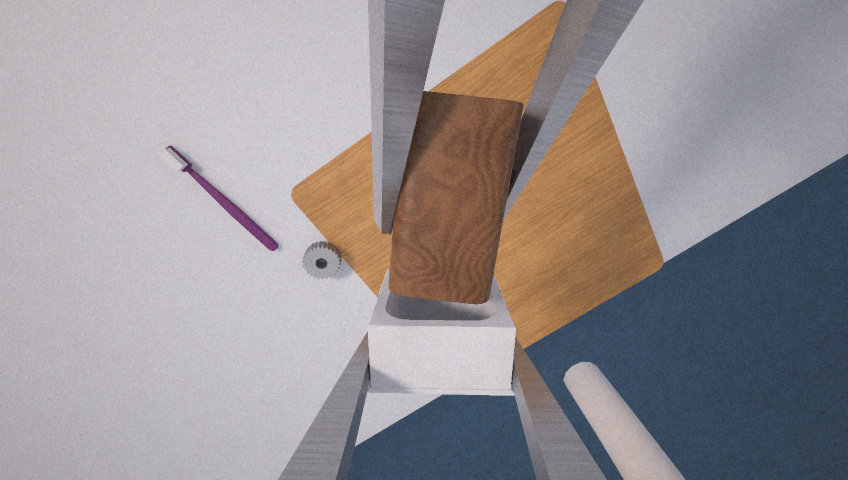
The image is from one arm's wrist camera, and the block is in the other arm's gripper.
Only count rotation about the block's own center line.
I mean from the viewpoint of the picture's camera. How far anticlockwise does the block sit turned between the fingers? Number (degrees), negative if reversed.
-30.3

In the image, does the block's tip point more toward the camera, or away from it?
Away

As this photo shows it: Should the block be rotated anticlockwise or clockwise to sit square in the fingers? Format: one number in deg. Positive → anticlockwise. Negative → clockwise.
30.3
